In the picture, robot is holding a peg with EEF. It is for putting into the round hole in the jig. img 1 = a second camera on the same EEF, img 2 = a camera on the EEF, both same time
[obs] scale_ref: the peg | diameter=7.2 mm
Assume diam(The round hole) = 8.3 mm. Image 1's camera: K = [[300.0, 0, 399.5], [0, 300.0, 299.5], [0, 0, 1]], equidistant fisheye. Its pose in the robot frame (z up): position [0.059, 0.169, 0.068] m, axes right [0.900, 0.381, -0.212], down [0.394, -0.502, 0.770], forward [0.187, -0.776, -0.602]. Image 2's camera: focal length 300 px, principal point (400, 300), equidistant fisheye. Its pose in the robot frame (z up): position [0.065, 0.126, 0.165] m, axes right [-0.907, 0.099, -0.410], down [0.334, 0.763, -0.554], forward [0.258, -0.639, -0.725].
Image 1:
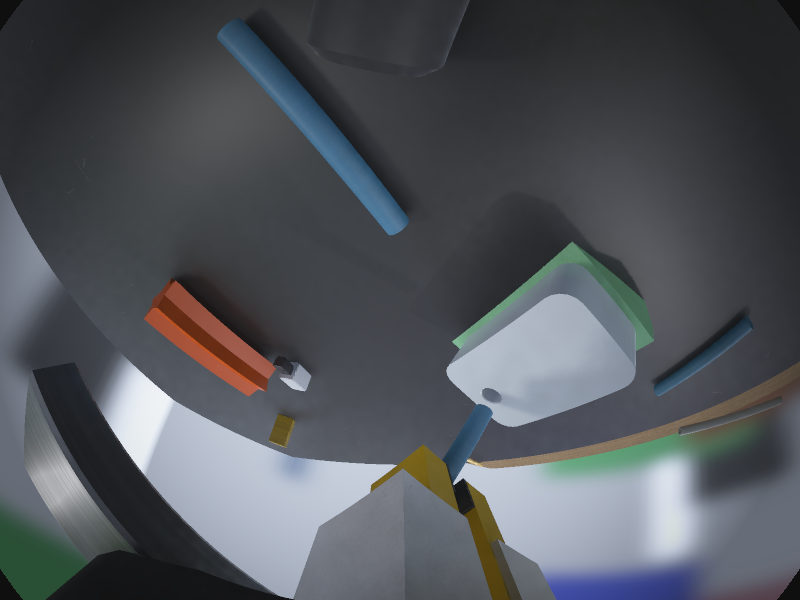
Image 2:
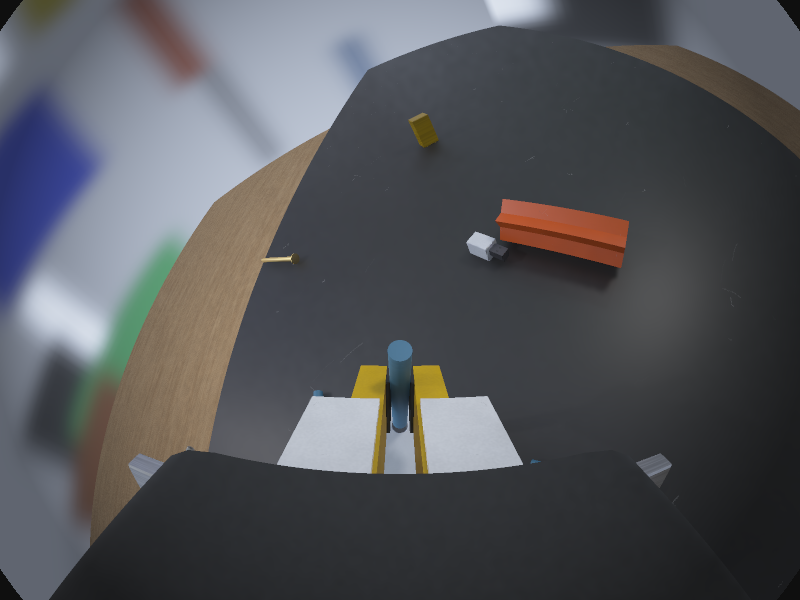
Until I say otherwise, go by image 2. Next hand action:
It's lined up and straight, so guide it straight in.
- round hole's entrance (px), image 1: (491, 396)
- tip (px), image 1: (483, 410)
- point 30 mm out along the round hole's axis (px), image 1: (453, 462)
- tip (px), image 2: (399, 421)
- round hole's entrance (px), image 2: (399, 425)
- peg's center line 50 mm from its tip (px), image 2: (400, 379)
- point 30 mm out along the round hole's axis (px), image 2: (399, 405)
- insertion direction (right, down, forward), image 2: [0.00, 0.64, 0.77]
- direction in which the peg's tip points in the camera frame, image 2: [0.00, 0.65, 0.76]
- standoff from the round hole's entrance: 7.2 mm
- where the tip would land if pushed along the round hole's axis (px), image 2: (399, 425)
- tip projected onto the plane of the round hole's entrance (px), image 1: (491, 396)
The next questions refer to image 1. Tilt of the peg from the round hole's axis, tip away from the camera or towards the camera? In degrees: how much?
0°
